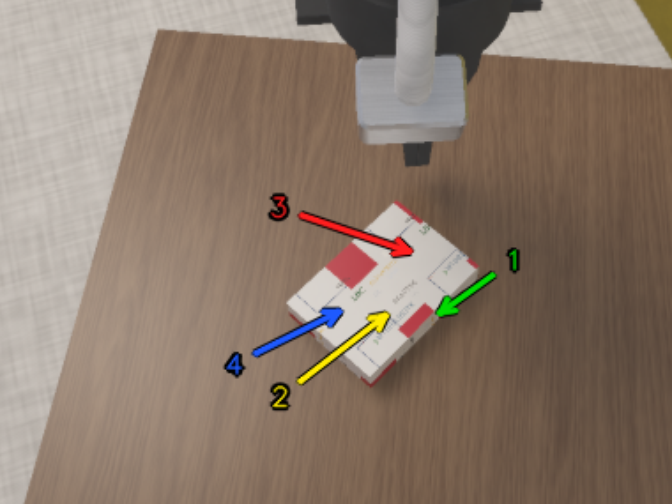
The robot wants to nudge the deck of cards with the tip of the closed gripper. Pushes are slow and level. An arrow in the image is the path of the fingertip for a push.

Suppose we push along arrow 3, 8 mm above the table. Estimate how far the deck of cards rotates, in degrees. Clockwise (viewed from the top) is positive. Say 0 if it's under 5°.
34
